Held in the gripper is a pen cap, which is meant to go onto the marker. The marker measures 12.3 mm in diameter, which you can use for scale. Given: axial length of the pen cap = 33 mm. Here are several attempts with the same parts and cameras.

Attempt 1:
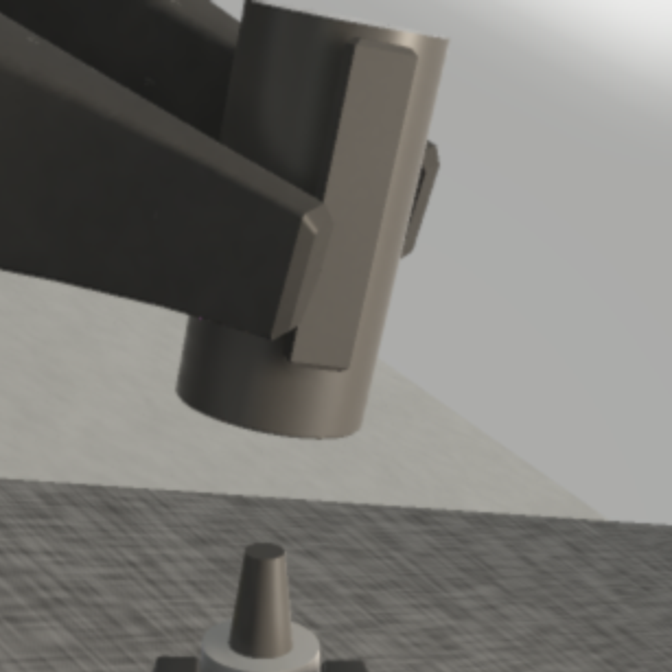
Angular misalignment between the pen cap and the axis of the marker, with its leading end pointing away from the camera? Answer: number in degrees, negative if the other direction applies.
-5
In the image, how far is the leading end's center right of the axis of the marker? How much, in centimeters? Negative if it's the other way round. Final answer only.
-0.03

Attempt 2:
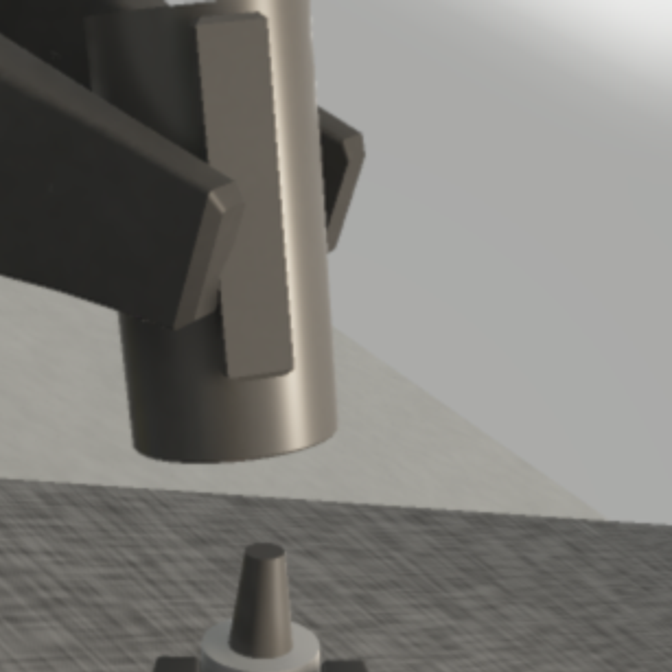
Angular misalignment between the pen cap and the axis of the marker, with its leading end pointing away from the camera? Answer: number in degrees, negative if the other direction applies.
-8
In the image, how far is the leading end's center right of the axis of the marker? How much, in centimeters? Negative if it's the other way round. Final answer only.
-0.29

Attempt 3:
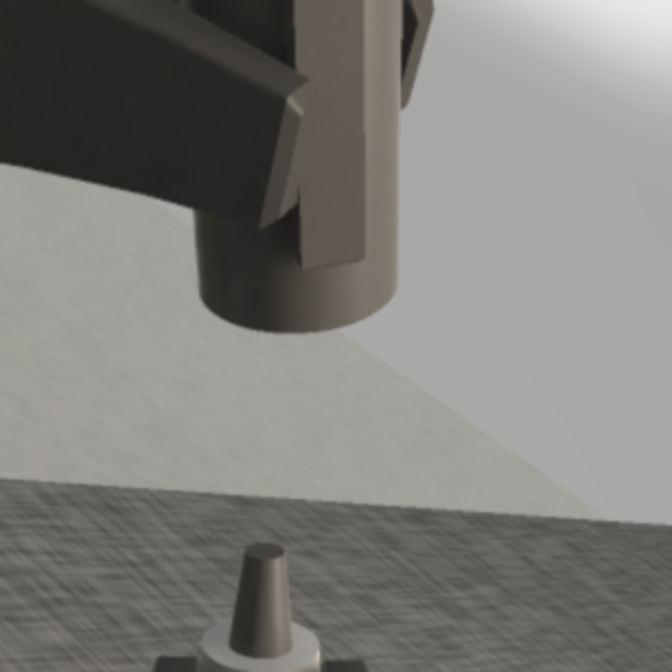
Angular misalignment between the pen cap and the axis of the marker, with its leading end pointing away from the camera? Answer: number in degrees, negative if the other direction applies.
11
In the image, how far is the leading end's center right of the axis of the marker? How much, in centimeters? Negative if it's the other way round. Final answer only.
0.18

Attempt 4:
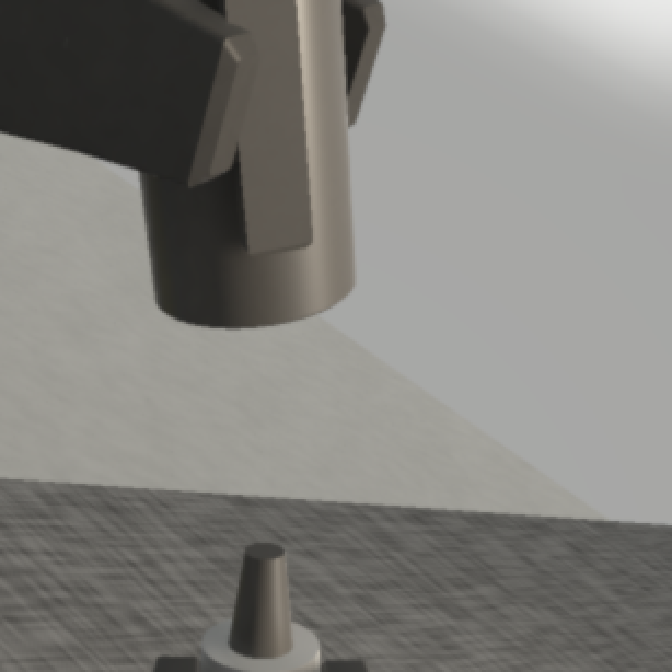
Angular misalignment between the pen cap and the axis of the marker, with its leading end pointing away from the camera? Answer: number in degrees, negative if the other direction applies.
5
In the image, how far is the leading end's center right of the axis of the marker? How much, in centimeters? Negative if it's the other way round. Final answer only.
-0.18
